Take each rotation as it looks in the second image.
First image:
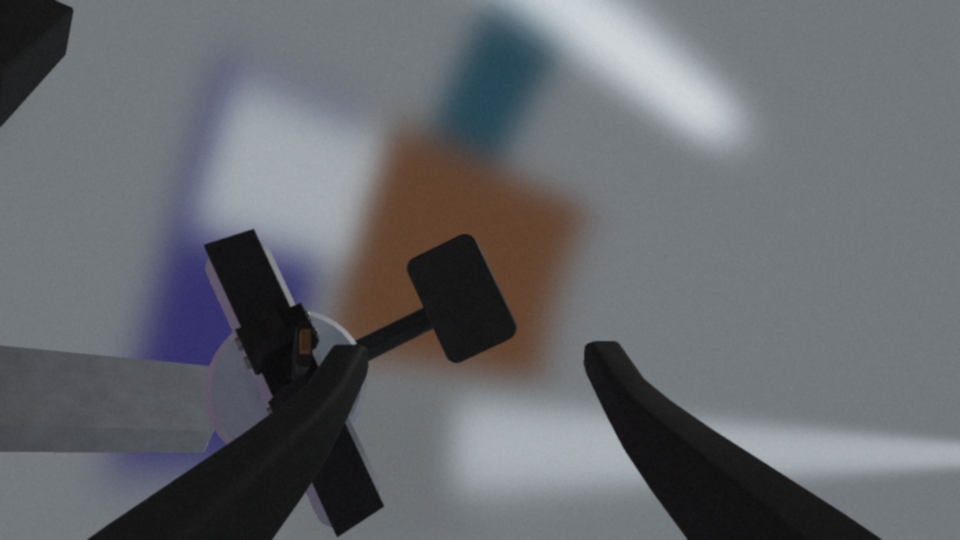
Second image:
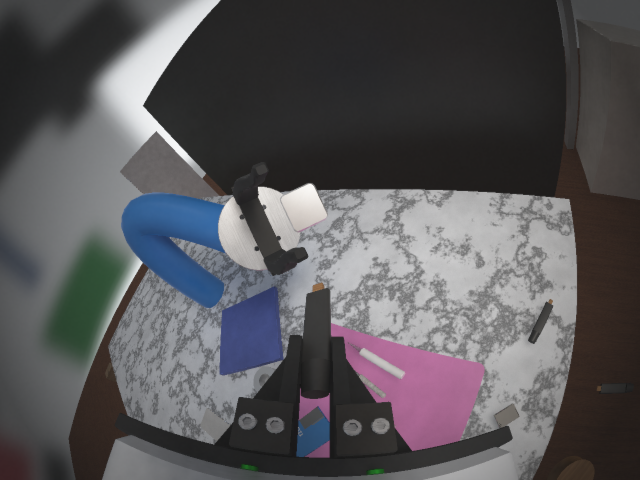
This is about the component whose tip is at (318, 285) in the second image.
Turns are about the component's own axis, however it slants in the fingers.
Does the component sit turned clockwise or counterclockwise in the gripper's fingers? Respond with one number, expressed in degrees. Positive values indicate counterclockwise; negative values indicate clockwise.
24.3
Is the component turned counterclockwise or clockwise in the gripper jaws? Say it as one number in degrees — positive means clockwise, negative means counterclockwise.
-24.3
